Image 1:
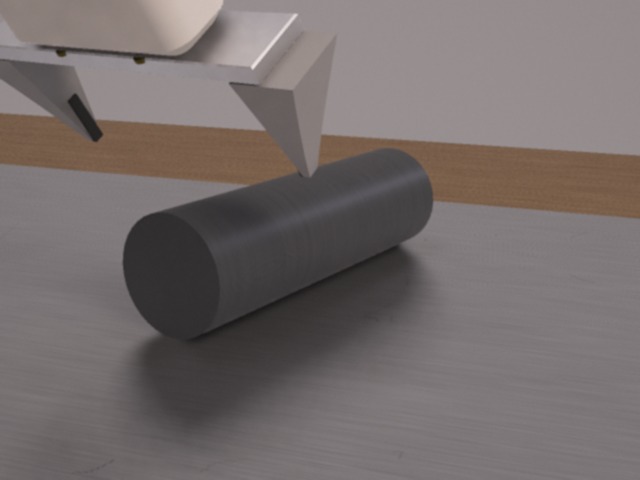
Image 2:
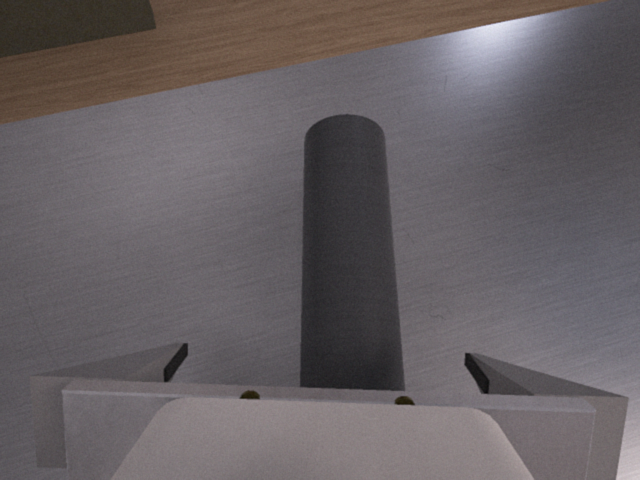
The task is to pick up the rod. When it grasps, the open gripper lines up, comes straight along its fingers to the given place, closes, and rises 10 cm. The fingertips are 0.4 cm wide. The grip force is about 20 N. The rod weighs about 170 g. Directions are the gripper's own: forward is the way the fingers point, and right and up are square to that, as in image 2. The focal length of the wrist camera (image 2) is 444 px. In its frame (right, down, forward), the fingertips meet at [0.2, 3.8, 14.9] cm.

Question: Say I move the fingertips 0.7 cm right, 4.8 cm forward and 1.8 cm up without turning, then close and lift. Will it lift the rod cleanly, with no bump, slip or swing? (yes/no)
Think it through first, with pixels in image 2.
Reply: Open fingertips: [237, 265] and [451, 272]
Their height above the table: 2.6 cm
Way in: clear.
The fingers overlap it by 2.0 cm from their tips.
Width at the pads: 3.9 cm
Once gripped, the pads press on it about 15° from head-on.
Weight: about 170 g
Center of mass: [348, 267]
The pads can hold that.
Answer: yes

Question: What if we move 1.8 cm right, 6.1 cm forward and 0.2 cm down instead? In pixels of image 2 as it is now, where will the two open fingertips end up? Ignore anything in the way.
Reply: [266, 301] and [463, 308]

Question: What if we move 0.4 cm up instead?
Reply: [188, 336] and [465, 346]
